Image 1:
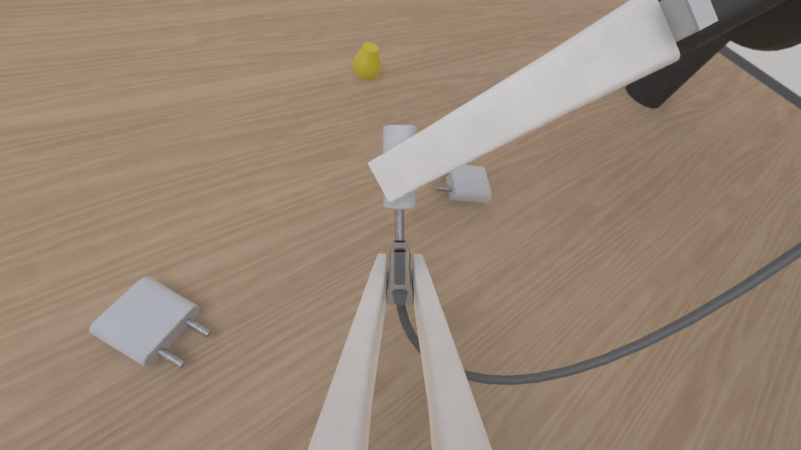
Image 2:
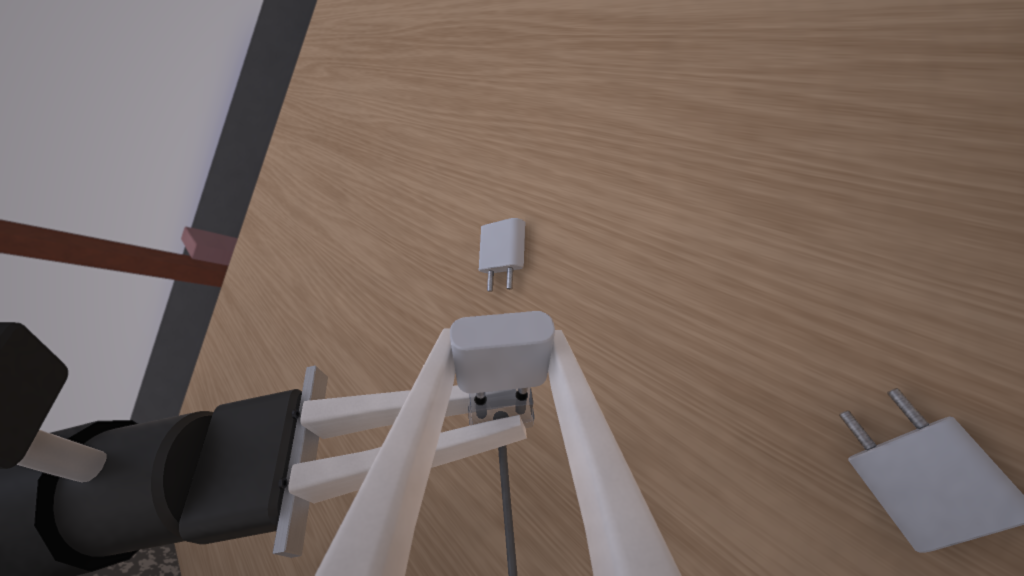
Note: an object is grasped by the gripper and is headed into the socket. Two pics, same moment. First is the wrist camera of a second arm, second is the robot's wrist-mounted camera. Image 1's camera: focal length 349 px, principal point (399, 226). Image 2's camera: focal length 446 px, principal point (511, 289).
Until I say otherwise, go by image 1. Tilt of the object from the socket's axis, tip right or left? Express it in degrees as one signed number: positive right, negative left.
0

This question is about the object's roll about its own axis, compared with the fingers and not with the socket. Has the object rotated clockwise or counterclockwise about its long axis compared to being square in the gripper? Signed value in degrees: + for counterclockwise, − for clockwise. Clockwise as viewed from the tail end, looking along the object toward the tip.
7

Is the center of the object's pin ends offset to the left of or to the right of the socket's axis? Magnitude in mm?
left, 0.1 mm

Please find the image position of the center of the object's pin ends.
(399, 235)

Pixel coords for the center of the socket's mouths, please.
(399, 245)

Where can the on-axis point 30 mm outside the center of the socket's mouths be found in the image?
(399, 184)

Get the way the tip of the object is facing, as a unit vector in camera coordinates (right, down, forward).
[0.00, 0.98, 0.19]

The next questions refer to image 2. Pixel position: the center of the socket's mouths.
(501, 397)

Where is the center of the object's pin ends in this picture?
(501, 392)

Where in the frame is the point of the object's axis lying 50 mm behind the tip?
(502, 329)

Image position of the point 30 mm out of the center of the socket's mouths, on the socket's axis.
(501, 364)

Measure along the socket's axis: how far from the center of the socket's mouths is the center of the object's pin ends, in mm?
5.0 mm

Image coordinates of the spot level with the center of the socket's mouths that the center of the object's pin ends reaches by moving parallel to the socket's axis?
(501, 396)

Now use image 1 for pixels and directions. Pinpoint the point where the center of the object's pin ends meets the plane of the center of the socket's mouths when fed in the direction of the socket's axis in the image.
(399, 245)
